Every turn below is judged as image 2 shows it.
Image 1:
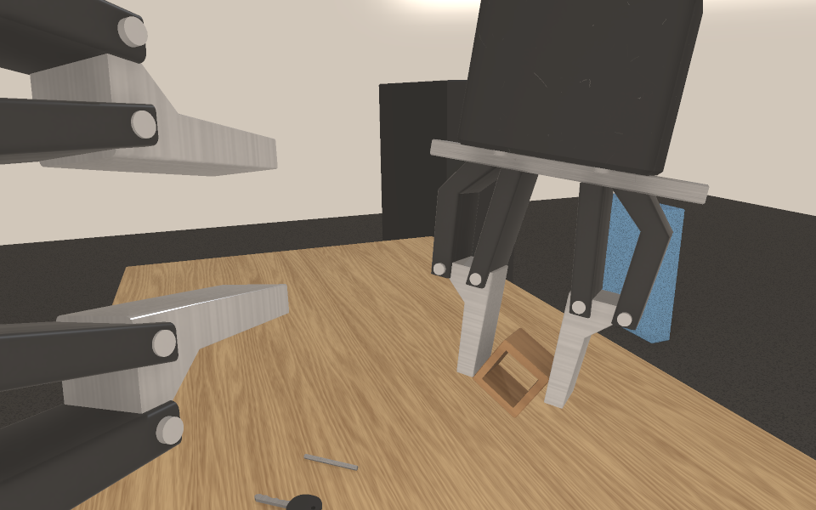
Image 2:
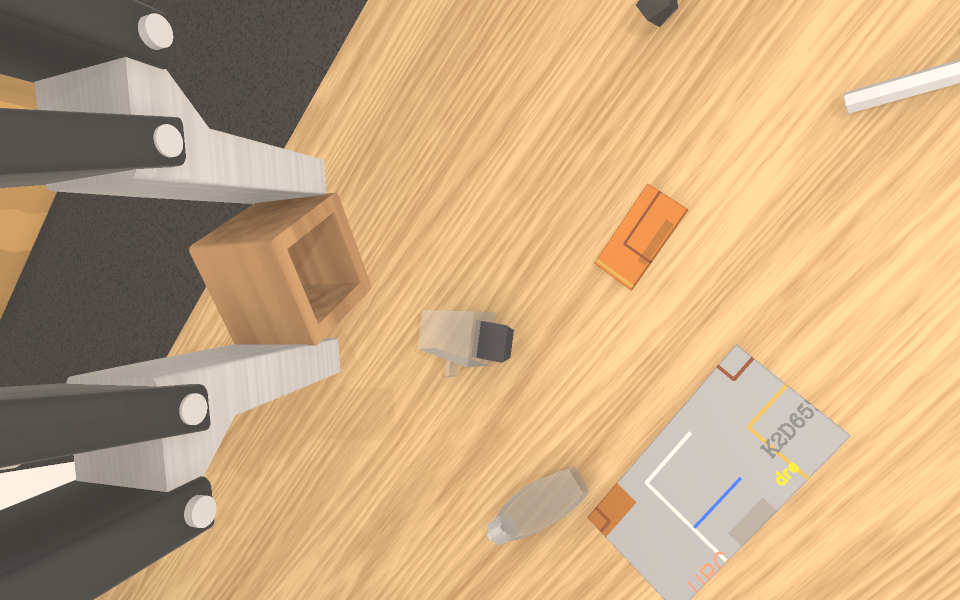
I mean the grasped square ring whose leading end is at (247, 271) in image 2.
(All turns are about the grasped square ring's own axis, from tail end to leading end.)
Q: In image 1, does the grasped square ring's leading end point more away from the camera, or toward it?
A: toward
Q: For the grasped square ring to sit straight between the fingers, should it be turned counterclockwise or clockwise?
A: clockwise
